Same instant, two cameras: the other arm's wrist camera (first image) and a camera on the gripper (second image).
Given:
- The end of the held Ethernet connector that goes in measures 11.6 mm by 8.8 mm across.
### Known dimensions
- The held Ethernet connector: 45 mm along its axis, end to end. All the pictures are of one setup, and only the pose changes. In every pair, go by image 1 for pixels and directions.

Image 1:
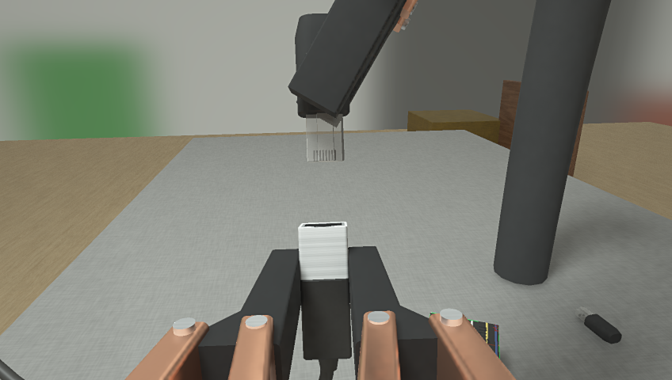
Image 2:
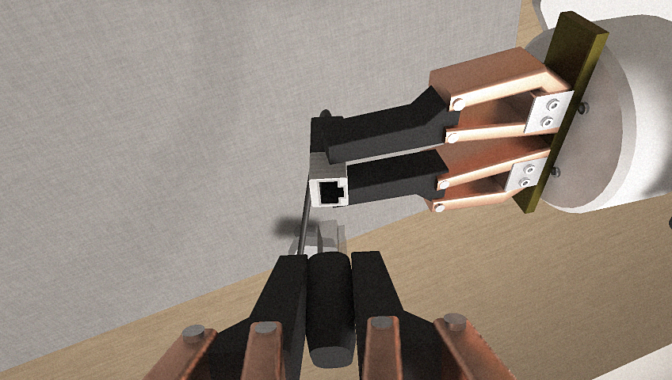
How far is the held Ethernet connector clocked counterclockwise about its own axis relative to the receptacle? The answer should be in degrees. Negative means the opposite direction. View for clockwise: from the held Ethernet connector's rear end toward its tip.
5

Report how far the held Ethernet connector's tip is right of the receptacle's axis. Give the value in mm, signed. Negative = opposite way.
1.5

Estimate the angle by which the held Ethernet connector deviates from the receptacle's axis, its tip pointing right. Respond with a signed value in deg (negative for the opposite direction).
0

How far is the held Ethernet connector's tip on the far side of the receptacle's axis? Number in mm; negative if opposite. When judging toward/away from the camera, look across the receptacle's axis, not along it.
-0.1
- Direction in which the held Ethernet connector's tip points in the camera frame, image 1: [0.04, 1.00, 0.02]

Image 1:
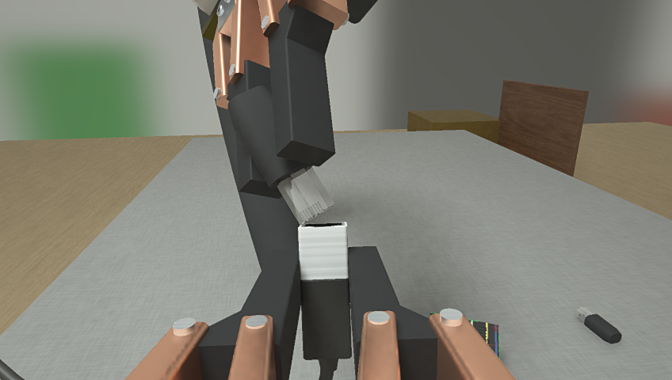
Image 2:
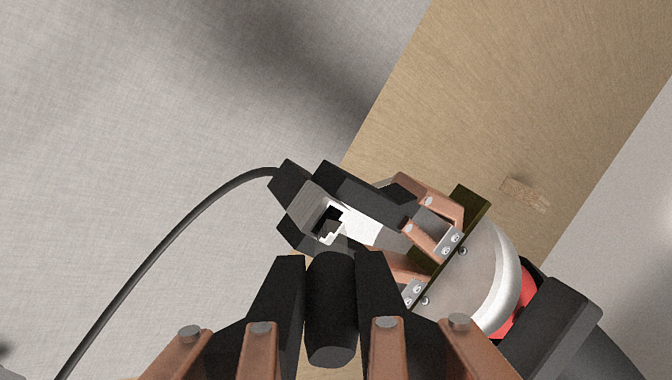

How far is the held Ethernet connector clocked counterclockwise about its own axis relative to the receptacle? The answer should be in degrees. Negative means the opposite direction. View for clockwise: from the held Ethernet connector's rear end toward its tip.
21

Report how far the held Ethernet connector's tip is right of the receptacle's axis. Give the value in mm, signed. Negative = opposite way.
-1.7

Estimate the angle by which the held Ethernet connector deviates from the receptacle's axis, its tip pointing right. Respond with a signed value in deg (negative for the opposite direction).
29

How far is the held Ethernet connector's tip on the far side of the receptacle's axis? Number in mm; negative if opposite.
-0.5
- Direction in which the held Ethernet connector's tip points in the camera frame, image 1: [0.52, 0.85, -0.07]

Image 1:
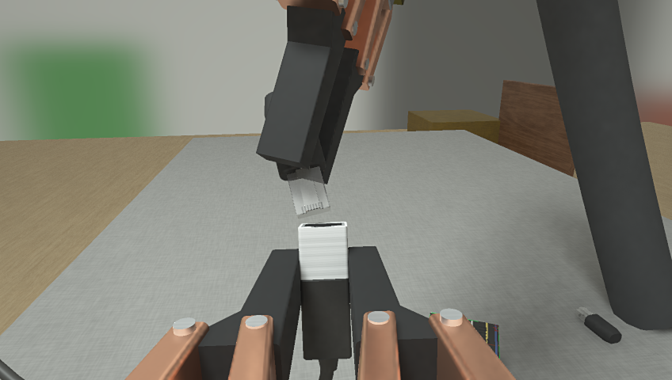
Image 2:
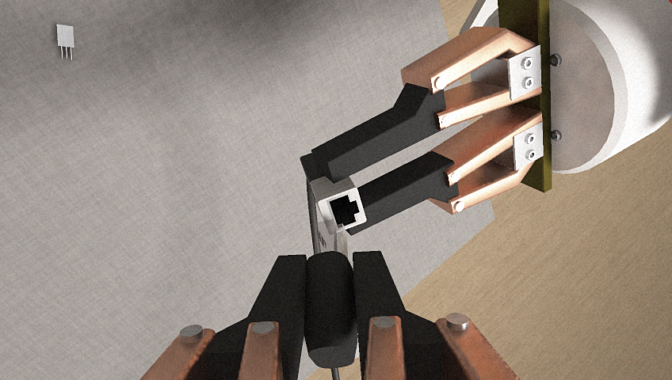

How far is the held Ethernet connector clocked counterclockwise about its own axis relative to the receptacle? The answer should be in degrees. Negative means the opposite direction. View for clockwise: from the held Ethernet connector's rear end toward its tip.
4

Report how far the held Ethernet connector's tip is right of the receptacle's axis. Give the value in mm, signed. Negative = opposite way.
-2.9

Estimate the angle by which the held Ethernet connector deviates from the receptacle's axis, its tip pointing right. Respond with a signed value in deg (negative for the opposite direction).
12

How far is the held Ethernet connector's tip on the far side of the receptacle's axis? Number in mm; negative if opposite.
7.0
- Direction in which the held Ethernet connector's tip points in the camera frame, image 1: [0.26, 0.93, -0.25]

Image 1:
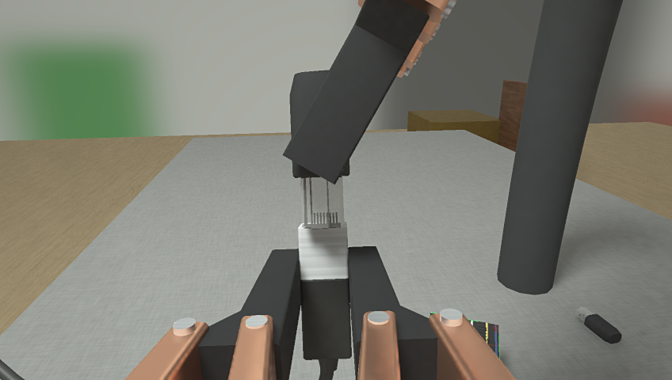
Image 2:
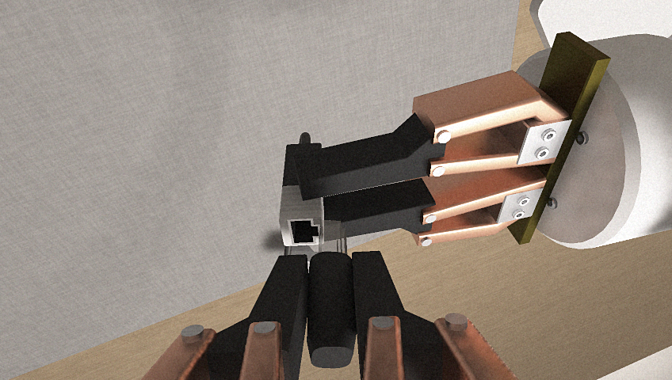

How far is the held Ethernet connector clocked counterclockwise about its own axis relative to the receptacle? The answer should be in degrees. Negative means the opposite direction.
-10

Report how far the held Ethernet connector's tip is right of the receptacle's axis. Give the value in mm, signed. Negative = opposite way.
0.1

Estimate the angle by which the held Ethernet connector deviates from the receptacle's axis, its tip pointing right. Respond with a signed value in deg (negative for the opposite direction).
0

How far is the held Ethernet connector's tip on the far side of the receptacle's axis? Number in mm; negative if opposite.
-9.7
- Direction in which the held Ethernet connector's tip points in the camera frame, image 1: [0.04, 1.00, 0.03]

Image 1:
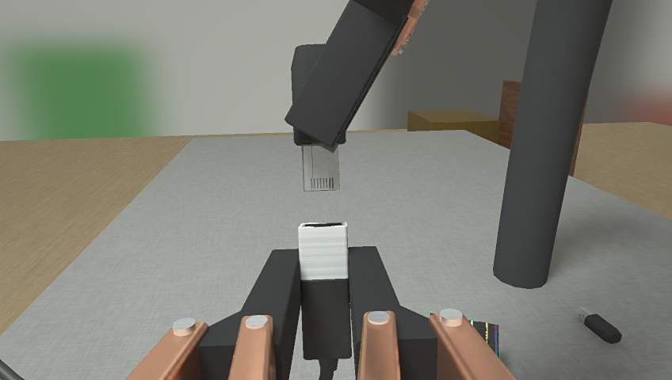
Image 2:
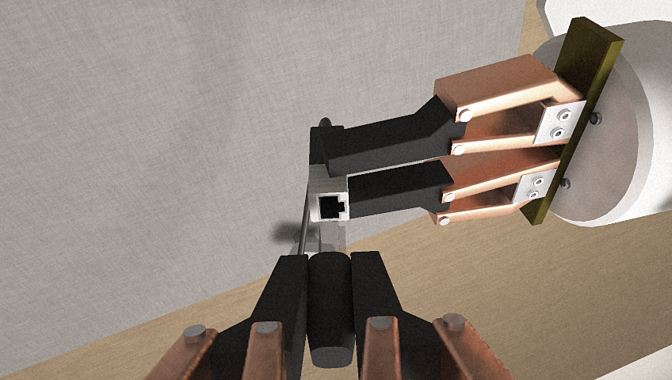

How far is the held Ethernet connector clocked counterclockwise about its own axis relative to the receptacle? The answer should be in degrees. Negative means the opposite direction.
0

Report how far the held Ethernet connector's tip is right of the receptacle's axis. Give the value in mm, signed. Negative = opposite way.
0.0

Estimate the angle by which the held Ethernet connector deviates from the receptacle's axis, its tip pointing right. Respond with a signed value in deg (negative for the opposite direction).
0

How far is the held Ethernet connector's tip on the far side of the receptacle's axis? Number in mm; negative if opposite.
0.0
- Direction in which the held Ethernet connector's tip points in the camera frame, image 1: [0.04, 1.00, 0.03]

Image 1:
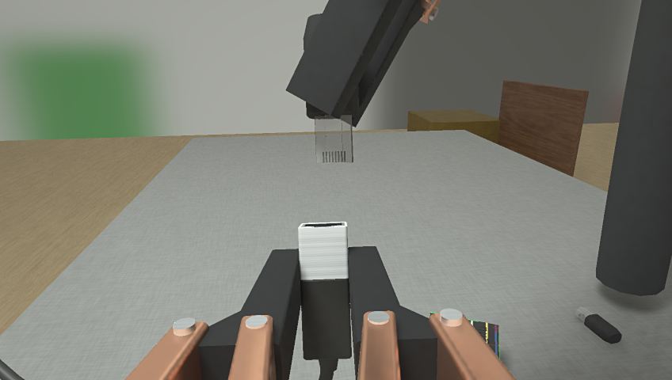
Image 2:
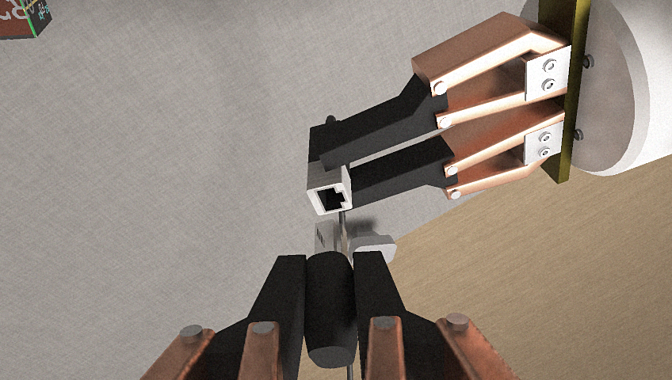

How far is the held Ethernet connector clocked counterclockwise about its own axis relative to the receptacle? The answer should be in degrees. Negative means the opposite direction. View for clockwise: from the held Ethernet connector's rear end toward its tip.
2

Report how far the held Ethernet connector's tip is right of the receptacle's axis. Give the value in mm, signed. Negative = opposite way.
4.4

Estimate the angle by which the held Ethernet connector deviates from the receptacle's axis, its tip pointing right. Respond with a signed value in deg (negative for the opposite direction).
0

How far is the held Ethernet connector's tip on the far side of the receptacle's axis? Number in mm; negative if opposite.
-1.4
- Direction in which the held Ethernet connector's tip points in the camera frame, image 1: [0.04, 1.00, 0.04]
